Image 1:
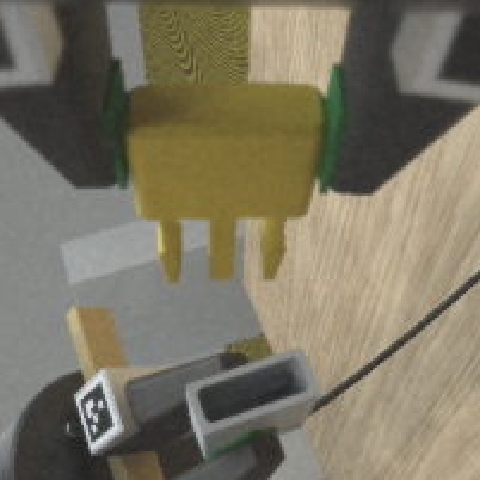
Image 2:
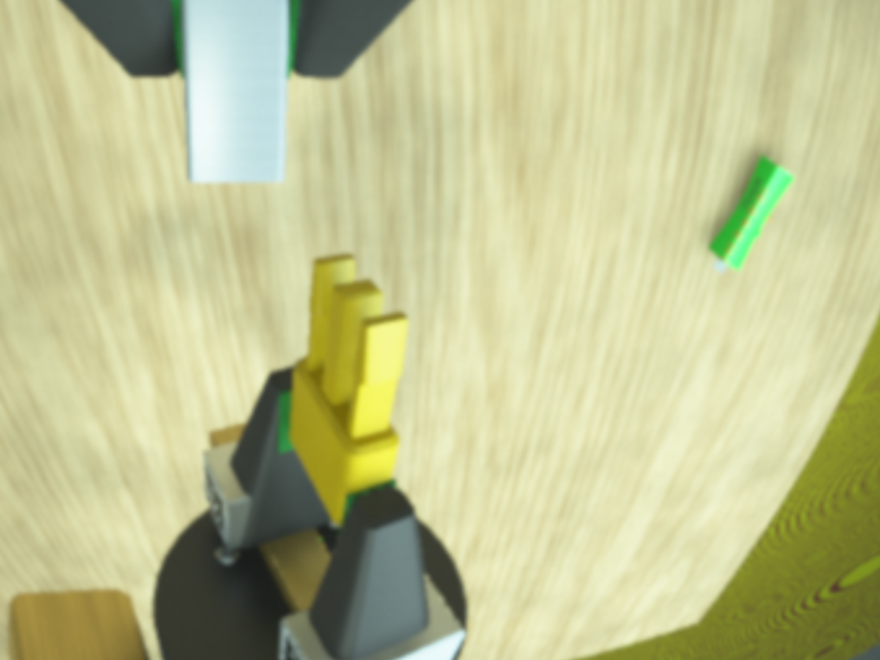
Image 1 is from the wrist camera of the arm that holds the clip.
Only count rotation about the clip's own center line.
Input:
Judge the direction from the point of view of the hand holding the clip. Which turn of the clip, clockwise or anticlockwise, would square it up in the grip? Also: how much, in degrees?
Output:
3° clockwise
